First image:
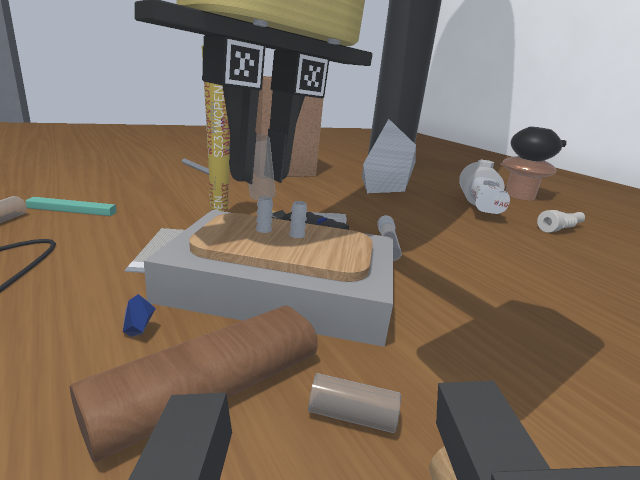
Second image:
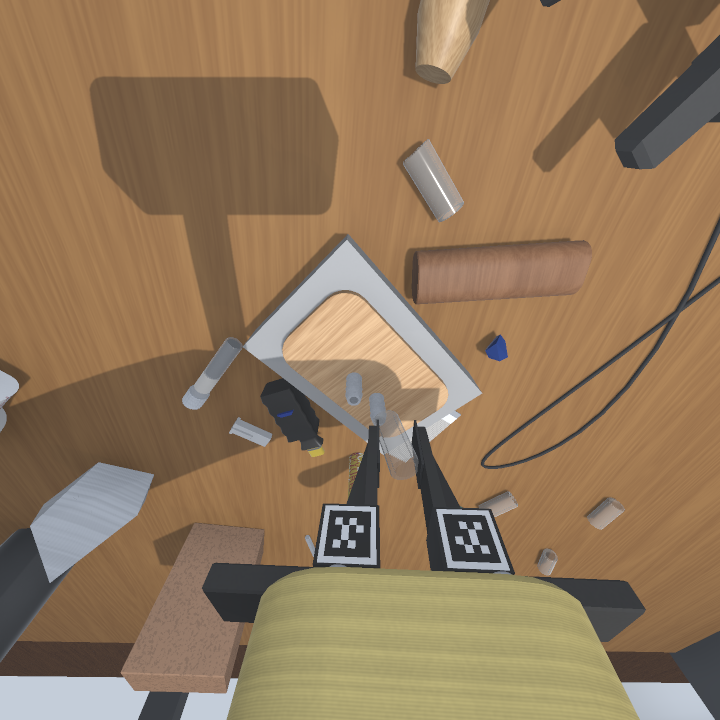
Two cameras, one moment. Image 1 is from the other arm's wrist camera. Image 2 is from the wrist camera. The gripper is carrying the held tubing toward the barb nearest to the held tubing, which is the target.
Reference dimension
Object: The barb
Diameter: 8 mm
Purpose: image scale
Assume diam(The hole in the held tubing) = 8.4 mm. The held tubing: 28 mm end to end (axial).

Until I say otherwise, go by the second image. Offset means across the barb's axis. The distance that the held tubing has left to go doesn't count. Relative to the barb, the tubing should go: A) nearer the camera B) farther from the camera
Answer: B
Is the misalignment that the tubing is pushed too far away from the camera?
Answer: No
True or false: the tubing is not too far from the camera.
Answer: True
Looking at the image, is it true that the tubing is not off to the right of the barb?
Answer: No
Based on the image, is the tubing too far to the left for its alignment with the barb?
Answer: No
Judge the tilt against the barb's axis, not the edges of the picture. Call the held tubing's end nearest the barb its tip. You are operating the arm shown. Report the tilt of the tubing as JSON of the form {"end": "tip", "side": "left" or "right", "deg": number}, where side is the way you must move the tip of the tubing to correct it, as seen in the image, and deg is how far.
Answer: {"end": "tip", "side": "right", "deg": 10}
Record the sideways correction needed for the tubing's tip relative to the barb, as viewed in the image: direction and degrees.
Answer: Right, 10°
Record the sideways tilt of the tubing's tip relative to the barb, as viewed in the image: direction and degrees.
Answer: Left, 10°
